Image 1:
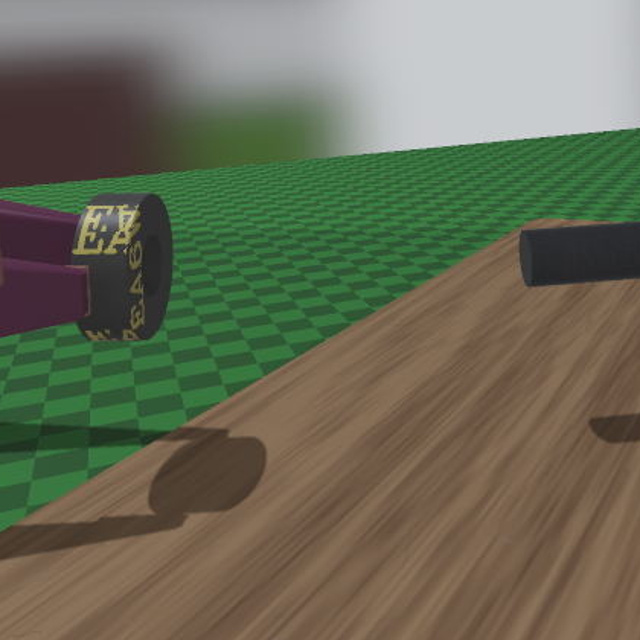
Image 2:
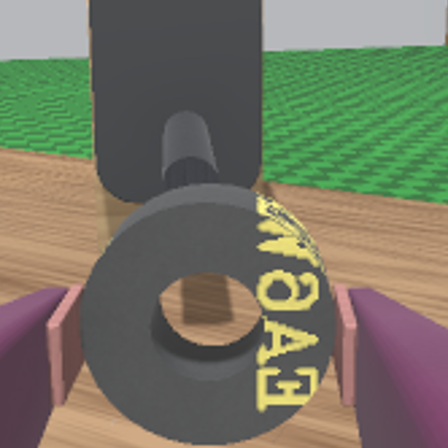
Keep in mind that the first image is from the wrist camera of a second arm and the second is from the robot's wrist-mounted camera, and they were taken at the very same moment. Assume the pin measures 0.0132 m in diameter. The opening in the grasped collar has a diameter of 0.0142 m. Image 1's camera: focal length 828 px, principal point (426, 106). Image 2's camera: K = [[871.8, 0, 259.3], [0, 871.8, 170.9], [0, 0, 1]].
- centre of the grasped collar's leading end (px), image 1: (152, 265)
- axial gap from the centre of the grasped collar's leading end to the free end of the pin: 84 mm
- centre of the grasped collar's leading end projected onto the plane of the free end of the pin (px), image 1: (525, 237)
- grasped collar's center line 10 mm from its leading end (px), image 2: (208, 323)
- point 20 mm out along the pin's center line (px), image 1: (440, 265)
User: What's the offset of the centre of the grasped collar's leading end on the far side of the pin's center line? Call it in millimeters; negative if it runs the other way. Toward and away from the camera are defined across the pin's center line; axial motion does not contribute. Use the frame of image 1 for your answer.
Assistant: -2
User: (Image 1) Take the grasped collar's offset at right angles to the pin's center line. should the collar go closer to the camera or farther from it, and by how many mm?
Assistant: farther from the camera, 2 mm
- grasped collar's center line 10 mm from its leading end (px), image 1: (106, 266)
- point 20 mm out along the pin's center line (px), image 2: (192, 208)
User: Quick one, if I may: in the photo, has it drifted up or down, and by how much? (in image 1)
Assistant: Up, 5 mm
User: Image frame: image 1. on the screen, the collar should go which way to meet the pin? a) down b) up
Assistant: a
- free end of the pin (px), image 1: (525, 258)
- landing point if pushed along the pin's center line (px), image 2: (195, 163)
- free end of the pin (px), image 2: (190, 184)
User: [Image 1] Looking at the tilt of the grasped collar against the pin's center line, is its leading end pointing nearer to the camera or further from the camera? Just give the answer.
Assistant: nearer
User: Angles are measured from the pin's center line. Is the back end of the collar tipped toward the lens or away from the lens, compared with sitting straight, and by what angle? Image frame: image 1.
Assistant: Away from the lens, 5°
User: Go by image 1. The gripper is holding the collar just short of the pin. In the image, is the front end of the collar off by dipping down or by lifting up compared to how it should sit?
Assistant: down
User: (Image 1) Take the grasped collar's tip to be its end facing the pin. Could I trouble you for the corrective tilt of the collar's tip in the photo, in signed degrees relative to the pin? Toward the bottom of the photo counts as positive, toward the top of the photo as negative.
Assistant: -3°
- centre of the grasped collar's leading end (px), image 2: (212, 297)
